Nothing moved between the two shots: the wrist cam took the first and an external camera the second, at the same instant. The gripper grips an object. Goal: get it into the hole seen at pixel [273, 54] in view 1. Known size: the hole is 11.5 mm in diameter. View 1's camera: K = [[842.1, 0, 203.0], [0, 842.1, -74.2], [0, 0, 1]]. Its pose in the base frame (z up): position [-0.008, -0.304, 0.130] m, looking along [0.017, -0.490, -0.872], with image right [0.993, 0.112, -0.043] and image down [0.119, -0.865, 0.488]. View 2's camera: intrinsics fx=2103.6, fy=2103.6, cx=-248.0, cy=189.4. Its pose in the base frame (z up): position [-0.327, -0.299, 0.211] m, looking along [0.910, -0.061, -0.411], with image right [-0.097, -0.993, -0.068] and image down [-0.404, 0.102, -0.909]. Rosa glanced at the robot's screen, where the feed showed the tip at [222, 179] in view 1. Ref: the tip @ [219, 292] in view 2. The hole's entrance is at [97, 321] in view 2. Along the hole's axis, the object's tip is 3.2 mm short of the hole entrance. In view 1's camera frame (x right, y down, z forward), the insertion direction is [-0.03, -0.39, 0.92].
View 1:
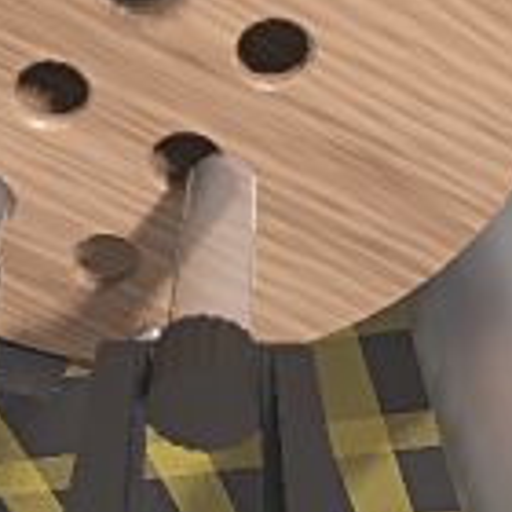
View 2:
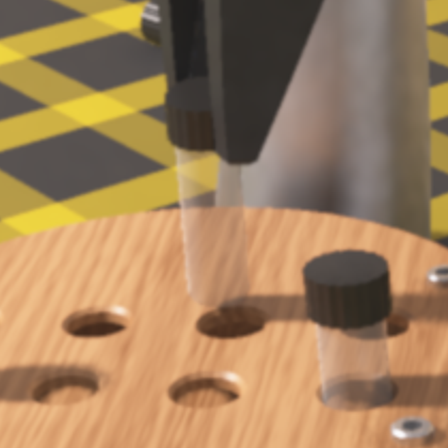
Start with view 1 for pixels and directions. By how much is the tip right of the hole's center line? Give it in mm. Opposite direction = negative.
-10.2

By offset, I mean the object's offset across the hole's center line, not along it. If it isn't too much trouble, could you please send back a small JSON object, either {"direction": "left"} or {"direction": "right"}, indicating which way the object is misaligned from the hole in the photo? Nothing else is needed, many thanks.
{"direction": "left"}

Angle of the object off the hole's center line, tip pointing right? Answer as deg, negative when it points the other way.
6

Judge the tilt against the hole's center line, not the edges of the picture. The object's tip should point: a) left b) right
a

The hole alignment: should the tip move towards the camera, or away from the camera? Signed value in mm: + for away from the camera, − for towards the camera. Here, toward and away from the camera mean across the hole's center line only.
-19.8

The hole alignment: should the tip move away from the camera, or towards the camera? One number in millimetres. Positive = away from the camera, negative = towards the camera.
-19.8
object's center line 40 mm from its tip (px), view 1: [201, 411]
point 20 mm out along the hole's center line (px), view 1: [289, 136]
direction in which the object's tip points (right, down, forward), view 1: [0.08, -0.39, 0.92]
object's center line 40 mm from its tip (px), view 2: [203, 94]
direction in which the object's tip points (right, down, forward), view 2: [0.17, 0.87, 0.46]
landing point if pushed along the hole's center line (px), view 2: [220, 308]
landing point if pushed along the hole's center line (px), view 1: [221, 166]

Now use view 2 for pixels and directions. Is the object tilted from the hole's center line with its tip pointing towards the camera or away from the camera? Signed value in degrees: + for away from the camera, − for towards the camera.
6
